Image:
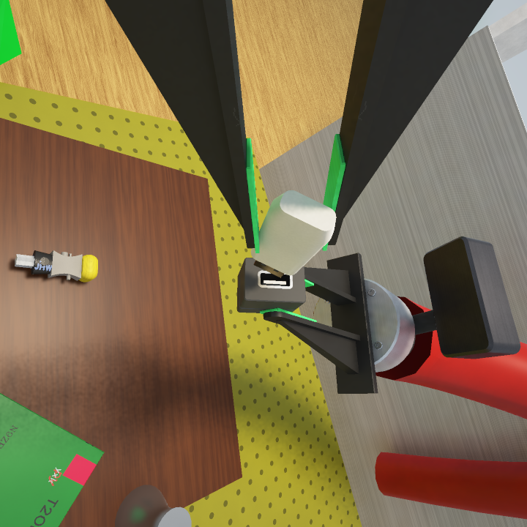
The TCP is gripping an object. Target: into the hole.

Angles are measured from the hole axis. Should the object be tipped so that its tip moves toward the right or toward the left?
Its tip should move toward the left.

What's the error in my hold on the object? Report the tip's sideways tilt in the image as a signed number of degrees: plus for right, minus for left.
2°

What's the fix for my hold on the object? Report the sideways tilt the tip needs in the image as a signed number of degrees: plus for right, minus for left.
-2°

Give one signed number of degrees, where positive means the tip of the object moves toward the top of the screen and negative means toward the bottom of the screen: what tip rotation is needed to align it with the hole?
-4

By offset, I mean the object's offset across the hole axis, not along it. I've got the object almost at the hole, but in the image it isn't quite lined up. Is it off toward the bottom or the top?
top

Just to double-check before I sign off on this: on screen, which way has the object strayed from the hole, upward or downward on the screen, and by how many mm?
Upward, 2 mm

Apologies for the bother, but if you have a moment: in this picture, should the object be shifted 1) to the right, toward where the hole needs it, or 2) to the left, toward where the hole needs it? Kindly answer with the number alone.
1

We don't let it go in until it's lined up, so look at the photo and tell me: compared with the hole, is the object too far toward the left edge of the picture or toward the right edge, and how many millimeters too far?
Toward the left edge, 4 mm

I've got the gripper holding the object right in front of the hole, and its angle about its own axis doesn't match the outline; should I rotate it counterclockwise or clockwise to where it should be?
Rotate it 23° counterclockwise.

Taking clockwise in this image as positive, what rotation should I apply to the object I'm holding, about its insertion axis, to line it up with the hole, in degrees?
-23°

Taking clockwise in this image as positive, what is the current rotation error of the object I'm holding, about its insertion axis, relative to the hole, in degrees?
+23°

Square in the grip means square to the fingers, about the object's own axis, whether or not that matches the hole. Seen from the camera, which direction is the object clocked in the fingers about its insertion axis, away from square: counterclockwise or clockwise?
clockwise

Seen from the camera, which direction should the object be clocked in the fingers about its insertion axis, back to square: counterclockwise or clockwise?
counterclockwise
